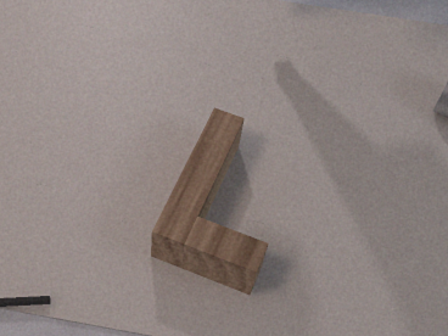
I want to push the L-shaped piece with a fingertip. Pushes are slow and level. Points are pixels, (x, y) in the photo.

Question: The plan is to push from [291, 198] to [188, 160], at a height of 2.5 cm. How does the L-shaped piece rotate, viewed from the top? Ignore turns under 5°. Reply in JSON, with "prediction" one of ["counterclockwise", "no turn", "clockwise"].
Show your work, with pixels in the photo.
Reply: In the photo, it goes mostly left.
The center of mass is at [205, 206]. Projected to the push's height, it's at [207, 199].
The push's line passes above the center of mass.
Pushing left, above the center of mass, turns it counterclockwise.
Answer: {"prediction": "counterclockwise"}
